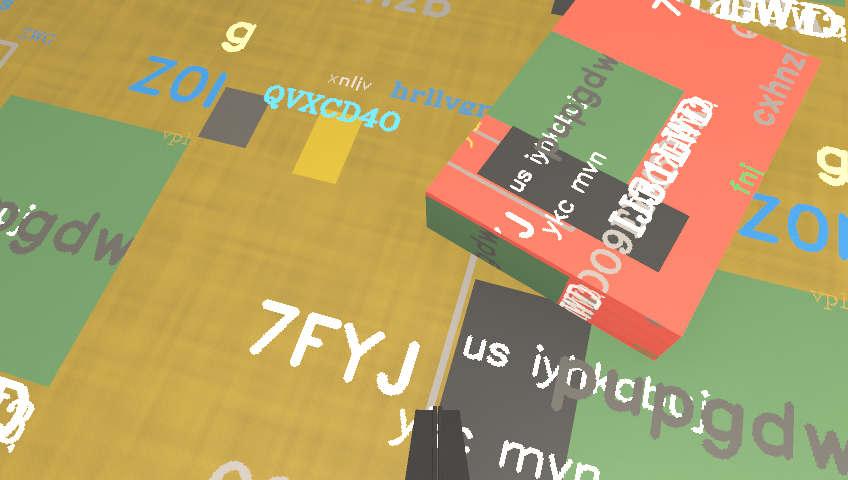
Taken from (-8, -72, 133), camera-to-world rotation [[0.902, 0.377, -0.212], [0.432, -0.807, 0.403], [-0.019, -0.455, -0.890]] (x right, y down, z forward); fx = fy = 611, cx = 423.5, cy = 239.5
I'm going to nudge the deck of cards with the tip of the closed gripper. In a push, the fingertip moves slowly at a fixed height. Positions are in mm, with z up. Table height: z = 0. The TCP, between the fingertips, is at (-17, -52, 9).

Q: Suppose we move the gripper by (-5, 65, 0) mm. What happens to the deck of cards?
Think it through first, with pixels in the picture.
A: The push goes from (437, 427) to (530, 169).
In the picture, it goes mostly up.
The center of mass is at (624, 143).
The push's line passes left of the center of mass.
Pushing up, left of the center of mass, turns it clockwise.
Answer: It slides, and turns clockwise by about 15° (seen from above).

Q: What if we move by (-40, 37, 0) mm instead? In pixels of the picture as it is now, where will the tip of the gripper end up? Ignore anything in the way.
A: (347, 207)

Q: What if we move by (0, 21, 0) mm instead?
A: (478, 336)
